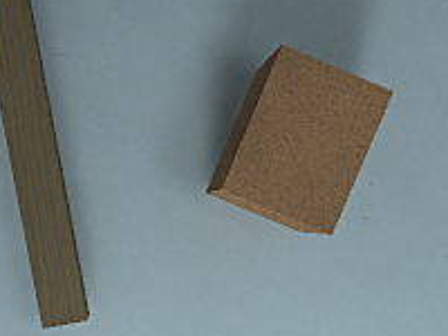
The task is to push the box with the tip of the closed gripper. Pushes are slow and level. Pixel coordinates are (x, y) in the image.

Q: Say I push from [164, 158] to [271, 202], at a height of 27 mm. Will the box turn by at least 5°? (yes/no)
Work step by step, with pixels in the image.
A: In the image, it goes mostly right.
The center of mass is at [291, 146].
The push's line passes below the center of mass.
Pushing right, below the center of mass, turns it counterclockwise.
Answer: yes
